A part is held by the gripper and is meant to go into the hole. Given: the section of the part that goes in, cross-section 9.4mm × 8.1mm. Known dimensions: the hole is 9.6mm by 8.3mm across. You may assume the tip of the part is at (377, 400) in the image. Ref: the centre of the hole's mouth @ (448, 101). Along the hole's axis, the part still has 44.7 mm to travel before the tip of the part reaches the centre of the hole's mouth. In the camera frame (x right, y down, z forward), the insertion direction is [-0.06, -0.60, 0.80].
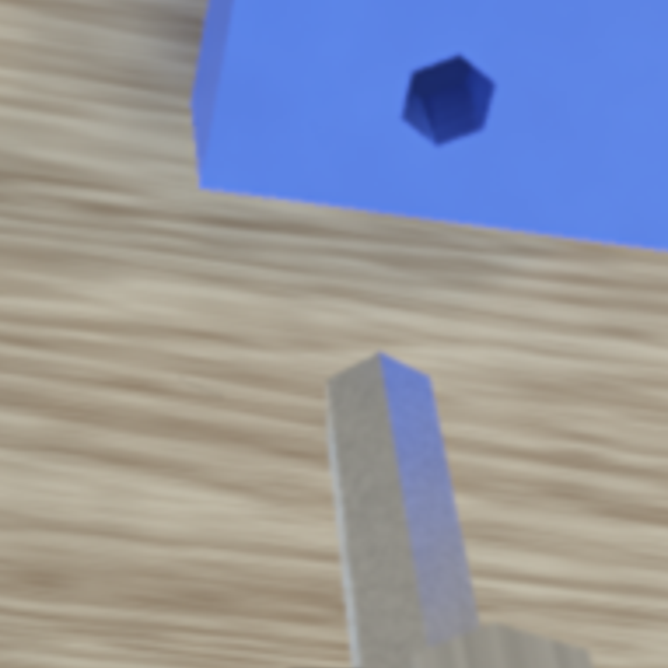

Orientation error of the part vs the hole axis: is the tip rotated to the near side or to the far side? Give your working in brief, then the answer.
Tip at (377, 400)
30 mm back along its center line: (410, 618)
If it were straight, that would be at (428, 635)
The difference has a component of 20.7 px to the near side
At about 11.36 px/mm, that's 20.7 / 11.36 = 1.8 mm
Its back end leans asin(1.8 / 30) = 3° that way, so its tip points to the far side
Final answer: Far side
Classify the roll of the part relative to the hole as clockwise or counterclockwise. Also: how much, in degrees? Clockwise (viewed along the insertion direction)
Counterclockwise, 11°
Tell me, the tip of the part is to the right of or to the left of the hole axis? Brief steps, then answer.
Tip at (377, 400), hole at (448, 101)
Gap along the axis ≈ 44.7 mm
Pushed straight in, it lands at (323, 155)
Its miss has a component of 134.8 px left
Scale that way ≈ 10.42 px/mm
Offset = 134.8 / 10.42 = 12.9 mm
Final answer: Left
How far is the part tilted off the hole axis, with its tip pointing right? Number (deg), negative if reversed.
2
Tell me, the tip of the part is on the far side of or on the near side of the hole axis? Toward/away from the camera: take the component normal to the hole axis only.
Far side
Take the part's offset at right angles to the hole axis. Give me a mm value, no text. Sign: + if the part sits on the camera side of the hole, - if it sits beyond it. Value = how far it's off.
-1.6
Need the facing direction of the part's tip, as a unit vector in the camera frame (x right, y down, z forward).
[-0.01, -0.56, 0.83]
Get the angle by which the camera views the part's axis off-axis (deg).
30°
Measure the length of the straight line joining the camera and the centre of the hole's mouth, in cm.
20.2 cm
